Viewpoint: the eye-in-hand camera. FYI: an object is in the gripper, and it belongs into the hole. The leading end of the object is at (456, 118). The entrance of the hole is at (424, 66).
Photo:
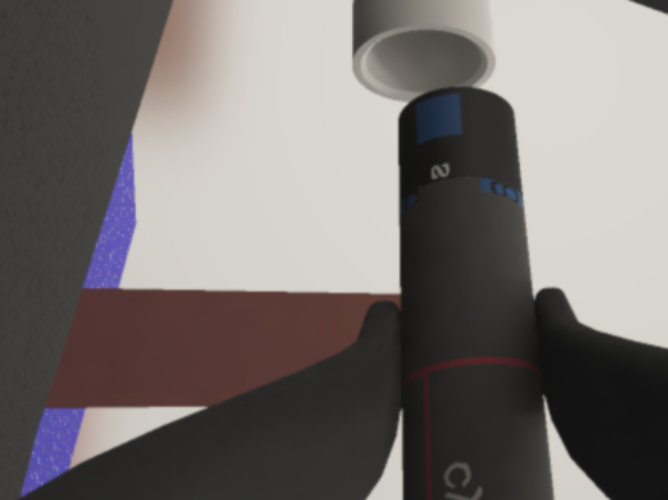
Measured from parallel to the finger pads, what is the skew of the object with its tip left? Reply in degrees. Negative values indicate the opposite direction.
0
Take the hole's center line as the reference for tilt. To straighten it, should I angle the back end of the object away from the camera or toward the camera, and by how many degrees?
Away from the camera, 4 degrees
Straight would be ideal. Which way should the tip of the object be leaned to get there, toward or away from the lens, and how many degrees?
Toward the lens, 4°
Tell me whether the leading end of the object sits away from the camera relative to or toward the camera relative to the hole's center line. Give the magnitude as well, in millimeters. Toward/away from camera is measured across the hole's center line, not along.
toward, 0.4 mm
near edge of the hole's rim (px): (422, 33)
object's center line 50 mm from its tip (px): (476, 450)
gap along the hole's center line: 10.4 mm
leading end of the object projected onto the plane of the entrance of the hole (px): (453, 63)
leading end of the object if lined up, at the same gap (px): (426, 121)
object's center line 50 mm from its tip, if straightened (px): (476, 457)
